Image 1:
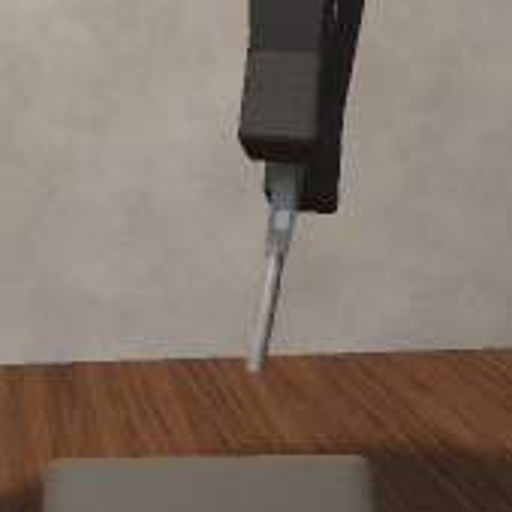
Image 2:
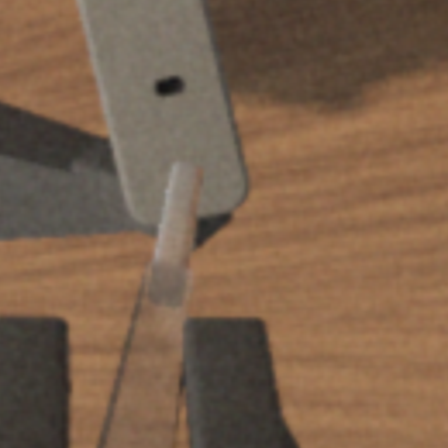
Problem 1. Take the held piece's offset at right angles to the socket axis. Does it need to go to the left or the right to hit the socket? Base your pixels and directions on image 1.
left
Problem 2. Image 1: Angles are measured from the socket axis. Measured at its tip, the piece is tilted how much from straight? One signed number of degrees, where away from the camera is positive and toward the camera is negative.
+16°
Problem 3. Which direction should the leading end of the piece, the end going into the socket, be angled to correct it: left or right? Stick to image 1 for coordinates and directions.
right
